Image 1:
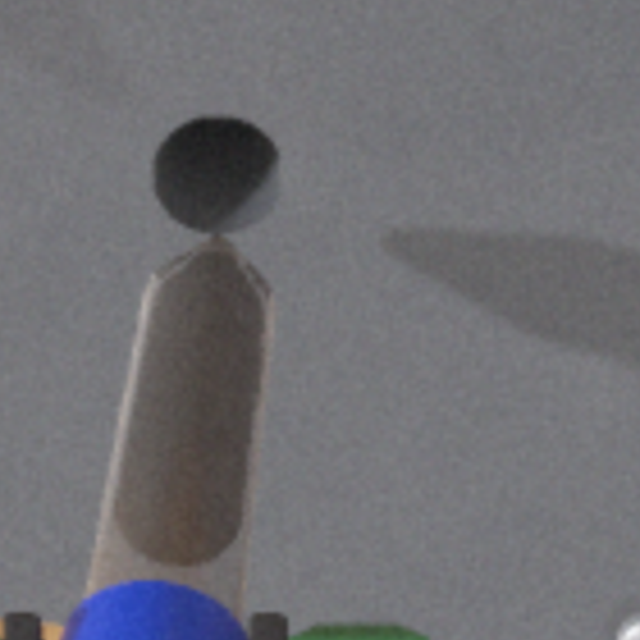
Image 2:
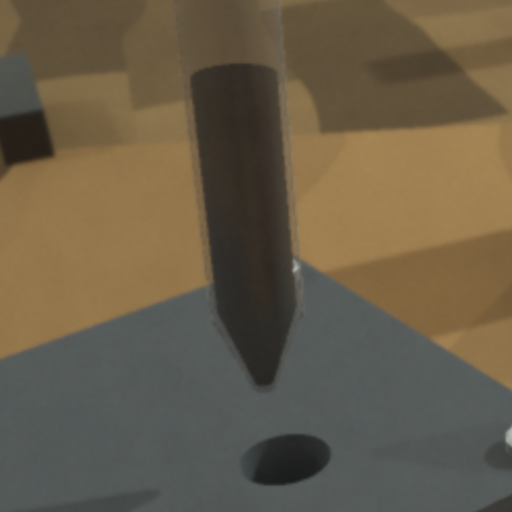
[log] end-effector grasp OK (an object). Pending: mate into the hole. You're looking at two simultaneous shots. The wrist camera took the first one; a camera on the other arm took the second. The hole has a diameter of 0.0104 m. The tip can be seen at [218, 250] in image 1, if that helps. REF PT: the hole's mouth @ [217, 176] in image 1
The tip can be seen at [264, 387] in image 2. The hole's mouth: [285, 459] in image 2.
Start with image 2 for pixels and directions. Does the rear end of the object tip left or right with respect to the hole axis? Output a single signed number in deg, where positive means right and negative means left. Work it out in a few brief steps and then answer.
Tip at [264, 387]
30 mm back along its center line: [238, 118]
If it were straight, that would be at [214, 122]
The difference has a component of 23.6 px right
At about 10.33 px/mm, that's 23.6 / 10.33 = 2.3 mm
Its rear end leans asin(2.3 / 30) = 4° that way, so its tip points left
So: 4
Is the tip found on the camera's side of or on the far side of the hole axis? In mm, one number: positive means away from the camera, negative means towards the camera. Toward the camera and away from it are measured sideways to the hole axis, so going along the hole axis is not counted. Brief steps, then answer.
Image 2: tip at [264, 387], hole at [285, 459]
Image 1: tip at [218, 250], hole at [217, 176]
Let g be the gap along the axis, d the offset away from image 2's camera, and s the offset to the right in image 2
s ≈ -0.7 mm
In image 2 it looks 8.0 mm out along the axis: 0.85 g + 0.53 d = 8.0
In image 1 it looks 0.1 mm across the axis (right is positive): -0.5 d - 0.87 s = 0.1
Solving: g = 8.8 mm, d = 1.0 mm
So: 1.0
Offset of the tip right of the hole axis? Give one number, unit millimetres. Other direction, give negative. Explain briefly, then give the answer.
Tip at [264, 387], hole at [285, 459]
Gap along the axis ≈ 8.8 mm
Pushed straight in, it lands at [277, 455]
Its miss has a component of 6.5 px left
Scale that way ≈ 9.02 px/mm
Offset = 6.5 / 9.02 = 0.7 mm
So: -0.7
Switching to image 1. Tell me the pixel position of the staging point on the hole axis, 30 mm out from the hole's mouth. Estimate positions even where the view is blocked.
[216, 394]
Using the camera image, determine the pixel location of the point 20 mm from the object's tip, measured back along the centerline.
[196, 394]
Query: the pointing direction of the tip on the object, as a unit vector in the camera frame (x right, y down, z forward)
[0.07, -0.67, 0.74]
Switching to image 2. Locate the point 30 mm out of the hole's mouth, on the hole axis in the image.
[238, 209]
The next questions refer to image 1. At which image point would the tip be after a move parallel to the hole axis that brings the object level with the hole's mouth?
[218, 191]
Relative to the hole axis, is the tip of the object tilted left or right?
Right
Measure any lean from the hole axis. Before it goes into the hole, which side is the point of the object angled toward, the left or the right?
It's angled toward the right.
